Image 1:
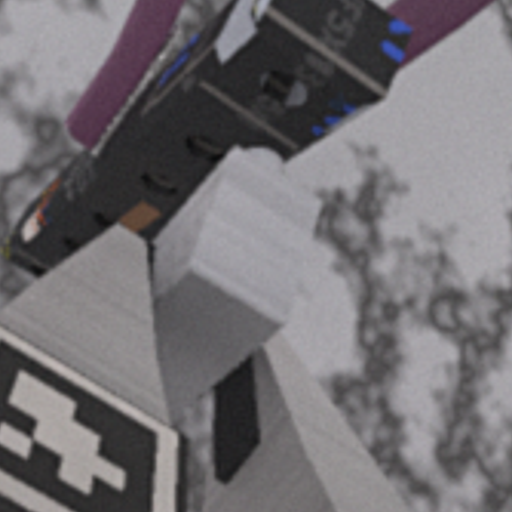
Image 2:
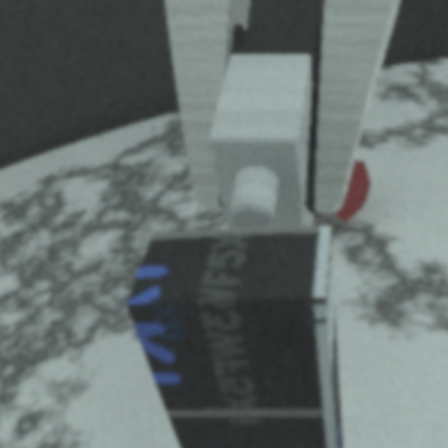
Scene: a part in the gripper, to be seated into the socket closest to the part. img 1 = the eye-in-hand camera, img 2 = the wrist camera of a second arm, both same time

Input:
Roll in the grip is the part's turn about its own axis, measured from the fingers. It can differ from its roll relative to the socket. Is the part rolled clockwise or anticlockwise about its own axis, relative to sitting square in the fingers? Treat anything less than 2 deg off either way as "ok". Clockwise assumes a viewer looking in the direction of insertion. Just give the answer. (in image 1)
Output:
ok
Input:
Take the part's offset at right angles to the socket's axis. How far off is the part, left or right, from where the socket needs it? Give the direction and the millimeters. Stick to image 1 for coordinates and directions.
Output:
2.9 mm right
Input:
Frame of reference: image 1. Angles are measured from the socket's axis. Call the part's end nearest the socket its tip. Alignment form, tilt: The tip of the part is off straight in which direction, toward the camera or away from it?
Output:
The tip is off straight by 17° away from the camera.
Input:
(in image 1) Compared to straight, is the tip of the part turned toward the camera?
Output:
No
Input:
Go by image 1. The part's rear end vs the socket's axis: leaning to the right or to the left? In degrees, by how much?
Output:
3 deg right
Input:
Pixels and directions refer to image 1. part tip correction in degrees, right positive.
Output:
3
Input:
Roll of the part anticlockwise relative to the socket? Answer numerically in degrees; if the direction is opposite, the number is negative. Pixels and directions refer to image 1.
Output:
4
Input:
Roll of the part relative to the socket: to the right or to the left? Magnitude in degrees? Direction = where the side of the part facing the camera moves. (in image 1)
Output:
4 deg left
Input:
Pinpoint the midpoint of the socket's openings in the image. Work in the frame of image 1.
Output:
(241, 121)
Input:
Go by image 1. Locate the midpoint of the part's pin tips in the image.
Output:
(217, 214)
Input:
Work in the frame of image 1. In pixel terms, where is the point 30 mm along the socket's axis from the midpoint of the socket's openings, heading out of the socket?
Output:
(165, 276)
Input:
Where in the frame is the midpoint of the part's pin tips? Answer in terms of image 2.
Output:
(258, 269)
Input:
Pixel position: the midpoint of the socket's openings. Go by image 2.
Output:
(263, 343)
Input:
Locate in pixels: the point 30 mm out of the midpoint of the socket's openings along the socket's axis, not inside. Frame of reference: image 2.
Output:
(282, 230)
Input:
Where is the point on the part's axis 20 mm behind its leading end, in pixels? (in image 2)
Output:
(270, 183)
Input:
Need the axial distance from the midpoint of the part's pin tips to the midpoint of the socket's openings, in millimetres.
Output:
17.1
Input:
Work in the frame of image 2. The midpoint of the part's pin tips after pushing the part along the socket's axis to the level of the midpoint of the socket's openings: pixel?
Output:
(245, 339)
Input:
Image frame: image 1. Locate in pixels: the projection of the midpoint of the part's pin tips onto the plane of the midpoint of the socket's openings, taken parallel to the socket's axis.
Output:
(257, 128)
